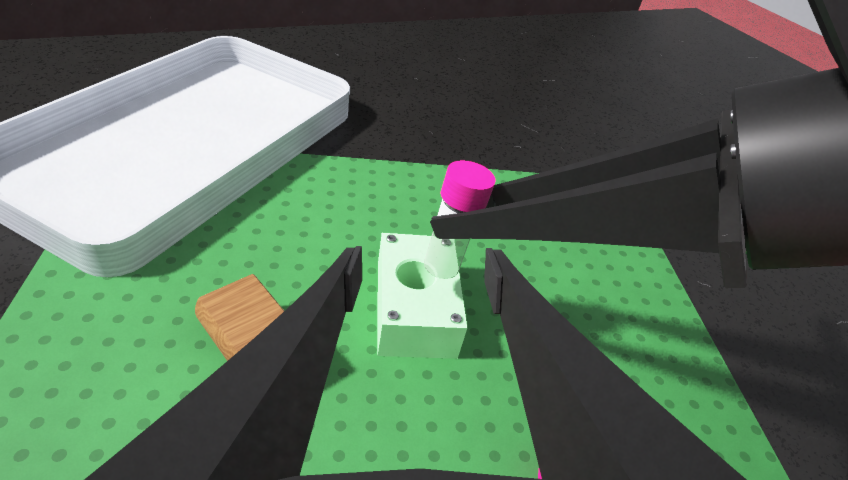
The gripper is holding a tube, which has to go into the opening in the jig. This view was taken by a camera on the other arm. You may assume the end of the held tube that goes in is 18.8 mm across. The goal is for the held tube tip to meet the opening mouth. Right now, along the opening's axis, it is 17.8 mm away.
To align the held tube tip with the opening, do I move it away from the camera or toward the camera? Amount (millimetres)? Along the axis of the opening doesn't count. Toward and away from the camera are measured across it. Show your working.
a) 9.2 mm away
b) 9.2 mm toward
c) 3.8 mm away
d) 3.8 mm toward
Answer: Tip at (441, 267), opening at (416, 273)
Gap along the axis ≈ 17.8 mm
Pushed straight in, it lands at (435, 290)
Its miss has a component of 12.1 px toward the camera
Scale that way ≈ 1.32 px/mm
Offset = 12.1 / 1.32 = 9.2 mm
Answer: a
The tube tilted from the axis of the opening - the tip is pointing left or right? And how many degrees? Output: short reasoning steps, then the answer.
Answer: Tip at (441, 267)
50 mm back along its center line: (466, 189)
If it were straight, that would be at (459, 191)
The difference has a component of 7.0 px right
At about 2.17 px/mm, that's 7.0 / 2.17 = 3.2 mm
Its top leans asin(3.2 / 50) = 4° that way, so its tip points left
Answer: Left, 4°
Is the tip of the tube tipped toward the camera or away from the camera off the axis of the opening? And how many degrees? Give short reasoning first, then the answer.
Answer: Tip at (441, 267)
50 mm back along its center line: (466, 189)
If it were straight, that would be at (459, 191)
The difference has a component of 3.9 px away from the camera
At about 1.29 px/mm, that's 3.9 / 1.29 = 3.0 mm
Its top leans asin(3.0 / 50) = 3° that way, so its tip points toward the camera
Answer: Toward, 3°
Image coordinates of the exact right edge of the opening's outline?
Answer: (435, 277)
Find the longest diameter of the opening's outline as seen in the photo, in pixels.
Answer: 39 px
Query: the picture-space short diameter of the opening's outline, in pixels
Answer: 28 px
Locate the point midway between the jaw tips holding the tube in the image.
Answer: (443, 216)
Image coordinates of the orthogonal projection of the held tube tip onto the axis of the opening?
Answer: (421, 250)
